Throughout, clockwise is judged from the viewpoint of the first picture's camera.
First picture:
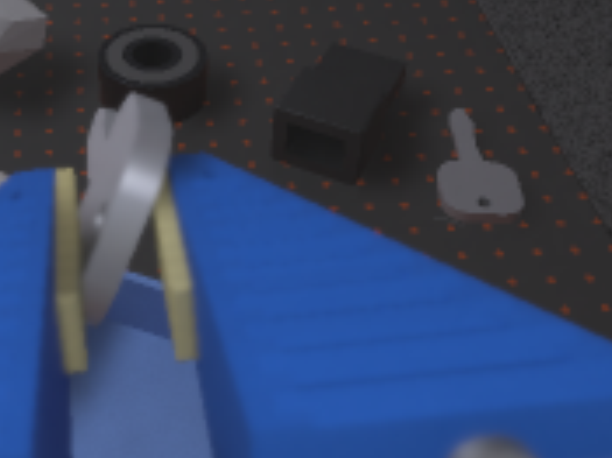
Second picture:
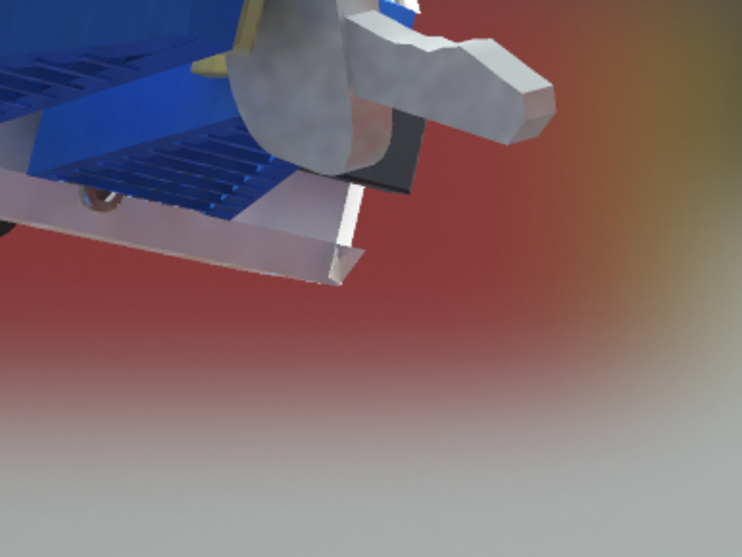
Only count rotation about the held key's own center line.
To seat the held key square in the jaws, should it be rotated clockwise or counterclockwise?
counterclockwise
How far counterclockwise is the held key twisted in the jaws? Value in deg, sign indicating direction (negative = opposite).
-27
